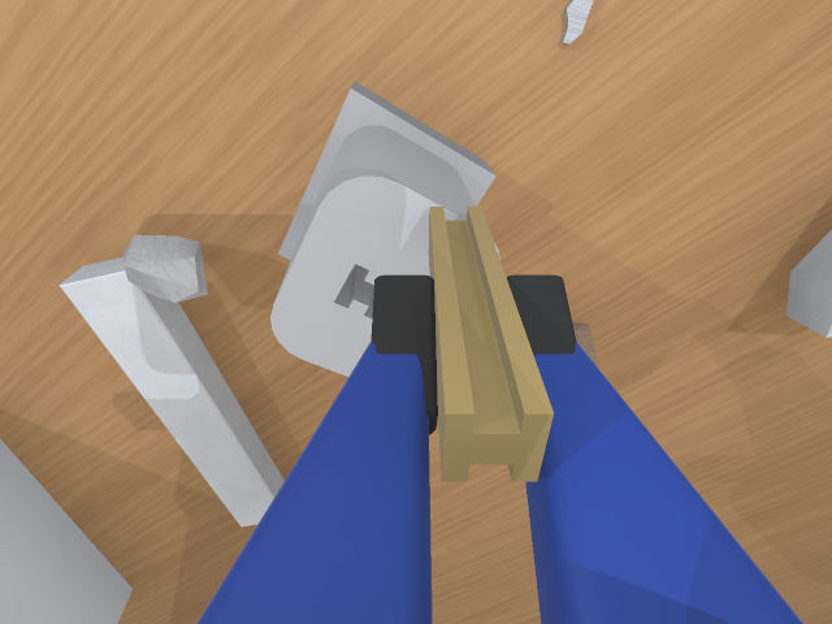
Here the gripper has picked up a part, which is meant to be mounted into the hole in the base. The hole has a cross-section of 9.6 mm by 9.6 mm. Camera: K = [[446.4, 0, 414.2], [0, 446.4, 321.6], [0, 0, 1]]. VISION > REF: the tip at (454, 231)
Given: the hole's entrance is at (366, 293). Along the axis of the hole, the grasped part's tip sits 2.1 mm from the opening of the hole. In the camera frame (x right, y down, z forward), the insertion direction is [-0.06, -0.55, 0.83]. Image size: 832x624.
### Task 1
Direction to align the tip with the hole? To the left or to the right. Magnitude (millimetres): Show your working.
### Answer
Tip at (454, 231), hole at (366, 293)
Gap along the axis ≈ 2.1 mm
Pushed straight in, it lands at (452, 226)
Its miss has a component of 92.4 px to the right
Scale that way ≈ 5.3 px/mm
Offset = 92.4 / 5.3 = 17.4 mm
Final answer: left, 17.4 mm

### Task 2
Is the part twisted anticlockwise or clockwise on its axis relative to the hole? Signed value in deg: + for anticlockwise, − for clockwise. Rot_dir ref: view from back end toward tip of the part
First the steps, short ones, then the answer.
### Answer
Across its tip, its midline runs from (429, 231) to (479, 231)
Matched to the hole, that would run from (432, 219) to (475, 242)
So it's rolled about 30° anticlockwise
Final answer: 30

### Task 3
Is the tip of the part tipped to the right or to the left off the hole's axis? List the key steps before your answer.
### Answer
Tip at (454, 231)
30 mm back along its center line: (472, 329)
If it were straight, that would be at (486, 326)
The difference has a component of 14.8 px to the left
At about 8.21 px/mm, that's 14.8 / 8.21 = 1.8 mm
Its back end leans asin(1.8 / 30) = 3° that way, so its tip points to the right
Final answer: right

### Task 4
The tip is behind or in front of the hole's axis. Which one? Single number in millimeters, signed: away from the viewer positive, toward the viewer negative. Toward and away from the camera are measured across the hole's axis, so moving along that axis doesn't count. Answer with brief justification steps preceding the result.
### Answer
Tip at (454, 231), hole at (366, 293)
Gap along the axis ≈ 2.1 mm
Pushed straight in, it lands at (452, 226)
Its miss has a component of 57.5 px toward the viewer
Scale that way ≈ 4.8 px/mm
Offset = 57.5 / 4.8 = 12.0 mm
Final answer: -12.0
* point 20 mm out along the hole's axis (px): (362, 356)
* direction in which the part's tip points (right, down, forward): [0.00, -0.57, 0.82]
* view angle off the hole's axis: 30°
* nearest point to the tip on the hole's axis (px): (366, 299)
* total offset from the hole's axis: 21.1 mm
